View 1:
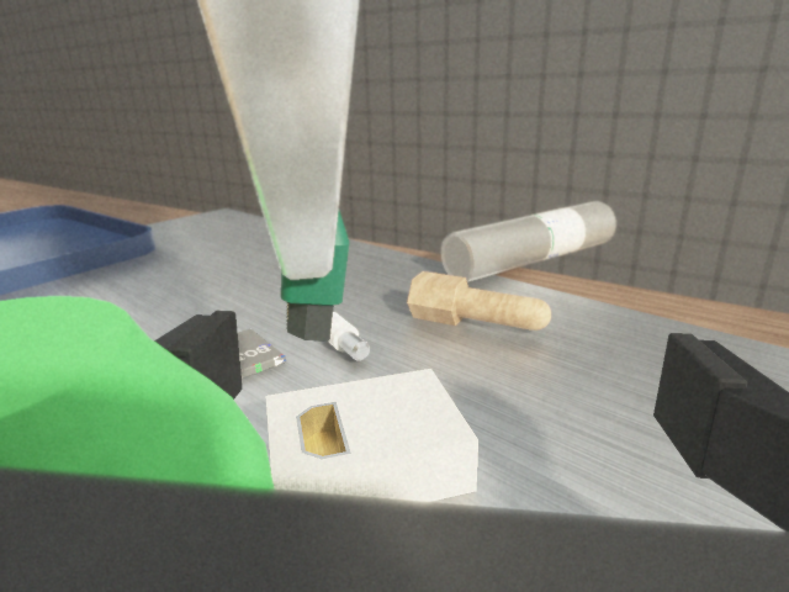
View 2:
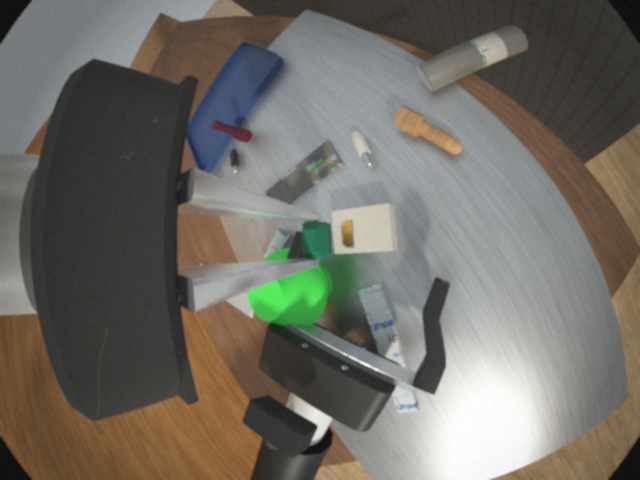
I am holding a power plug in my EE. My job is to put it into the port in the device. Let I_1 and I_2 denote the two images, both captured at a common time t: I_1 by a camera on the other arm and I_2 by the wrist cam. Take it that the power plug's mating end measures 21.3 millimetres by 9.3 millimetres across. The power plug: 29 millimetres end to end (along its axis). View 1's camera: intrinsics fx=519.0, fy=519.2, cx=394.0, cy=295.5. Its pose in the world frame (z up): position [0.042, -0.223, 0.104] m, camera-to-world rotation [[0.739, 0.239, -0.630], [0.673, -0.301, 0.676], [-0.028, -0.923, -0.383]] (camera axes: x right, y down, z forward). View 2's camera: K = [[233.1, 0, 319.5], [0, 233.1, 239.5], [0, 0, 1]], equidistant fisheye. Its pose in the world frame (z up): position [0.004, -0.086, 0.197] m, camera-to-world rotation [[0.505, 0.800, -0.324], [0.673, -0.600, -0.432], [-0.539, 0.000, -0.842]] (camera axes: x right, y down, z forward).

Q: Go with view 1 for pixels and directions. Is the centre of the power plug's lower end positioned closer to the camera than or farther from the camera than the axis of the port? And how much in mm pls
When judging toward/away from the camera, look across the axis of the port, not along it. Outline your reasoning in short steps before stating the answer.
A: View 1: leading end at [306, 318], port at [321, 429]
View 2: leading end at [325, 238], port at [347, 234]
Let g be the gap along the axis, d the offset away from view 1's camera, and s the offset to the right in view 1
s ≈ -0.7 mm
In view 1 it looks 25.9 mm out along the axis: 0.81 g + 0.59 d = 25.9
In view 2 it looks 3.9 mm across the axis (down is positive): -1.0 d - 0.06 s = 3.9
Solving: g = 34.8 mm, d = -3.9 mm
Answer: closer, 3.9 mm

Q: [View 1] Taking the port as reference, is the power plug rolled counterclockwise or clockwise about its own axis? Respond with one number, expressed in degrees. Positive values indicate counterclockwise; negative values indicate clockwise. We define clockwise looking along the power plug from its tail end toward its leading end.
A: -4

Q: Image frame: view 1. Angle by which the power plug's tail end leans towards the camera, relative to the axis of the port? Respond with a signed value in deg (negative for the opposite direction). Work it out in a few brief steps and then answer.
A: If it were straight, the power plug would be seen about 66° from end-on
It's seen about 63° from end-on
Its tail end leans 66 - 63 = 3° closer to the camera, so its leading end points farther from the camera
Answer: 3
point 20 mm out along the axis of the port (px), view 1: [314, 365]
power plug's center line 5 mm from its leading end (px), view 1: [308, 299]
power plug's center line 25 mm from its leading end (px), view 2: [310, 240]
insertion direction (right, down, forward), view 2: [0.54, 0.00, 0.84]
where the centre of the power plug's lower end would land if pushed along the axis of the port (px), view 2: [346, 238]
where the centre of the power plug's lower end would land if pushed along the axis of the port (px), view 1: [319, 439]
